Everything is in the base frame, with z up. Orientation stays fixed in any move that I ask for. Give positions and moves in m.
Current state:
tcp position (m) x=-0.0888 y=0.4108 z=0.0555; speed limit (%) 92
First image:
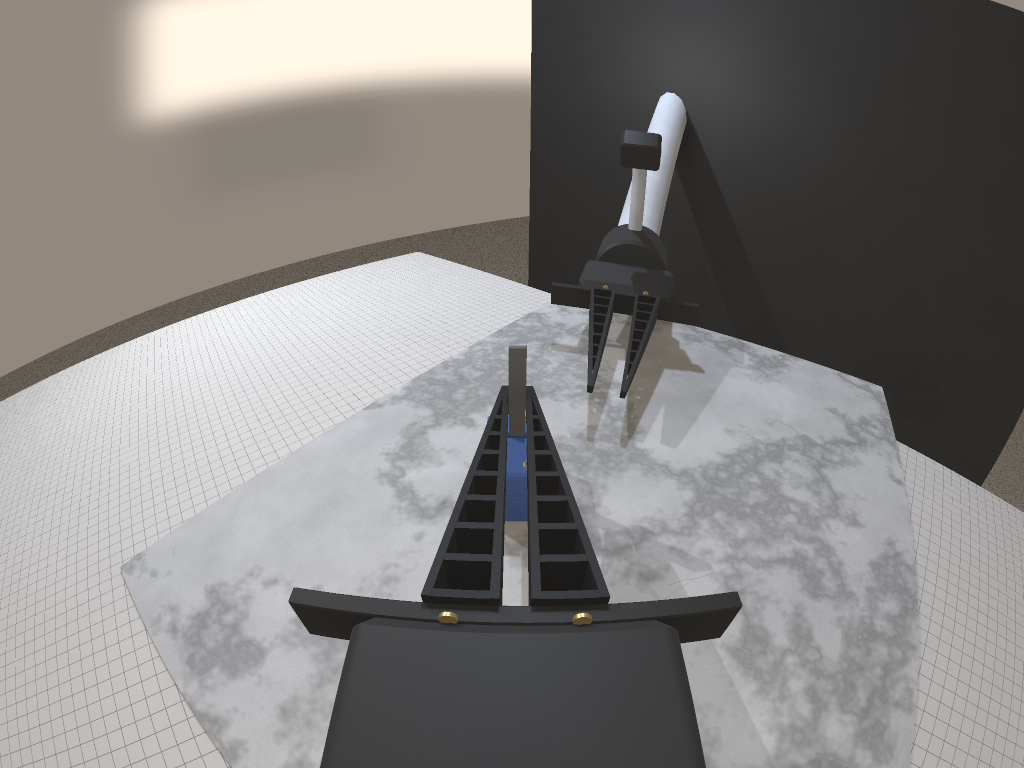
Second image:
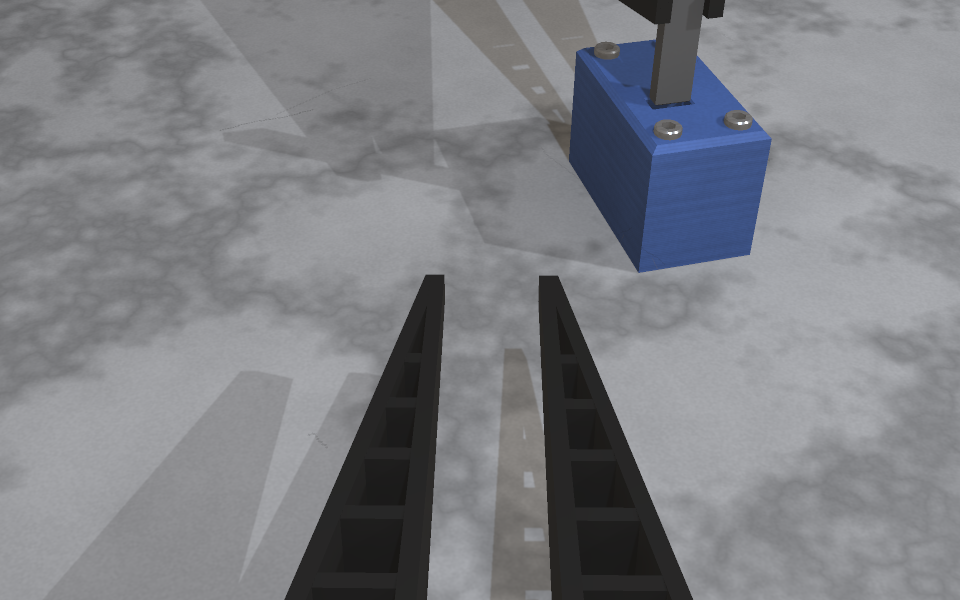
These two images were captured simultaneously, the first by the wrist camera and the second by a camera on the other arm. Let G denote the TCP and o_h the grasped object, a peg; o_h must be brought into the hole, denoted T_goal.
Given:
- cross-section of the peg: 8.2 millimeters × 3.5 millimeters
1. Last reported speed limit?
92%

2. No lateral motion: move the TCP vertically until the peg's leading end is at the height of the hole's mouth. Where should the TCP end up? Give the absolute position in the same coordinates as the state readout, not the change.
x=-0.0888 y=0.4108 z=0.0553
